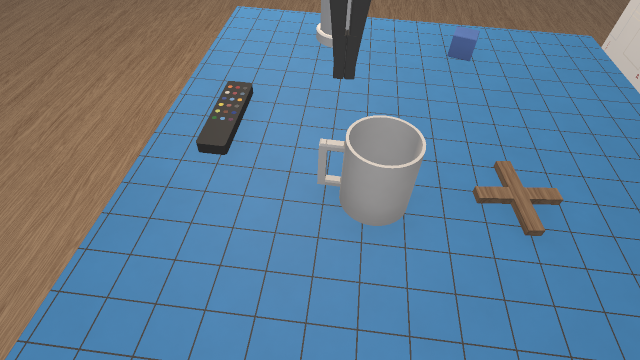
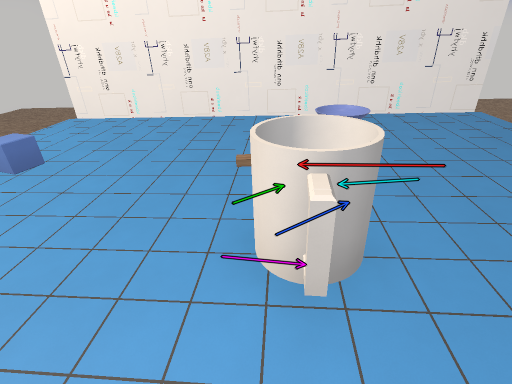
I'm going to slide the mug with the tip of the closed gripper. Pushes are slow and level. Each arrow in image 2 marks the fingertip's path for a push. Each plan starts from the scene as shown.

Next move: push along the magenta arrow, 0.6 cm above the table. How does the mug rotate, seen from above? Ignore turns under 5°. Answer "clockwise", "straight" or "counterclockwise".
counterclockwise

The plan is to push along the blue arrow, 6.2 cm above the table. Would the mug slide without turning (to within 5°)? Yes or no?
No
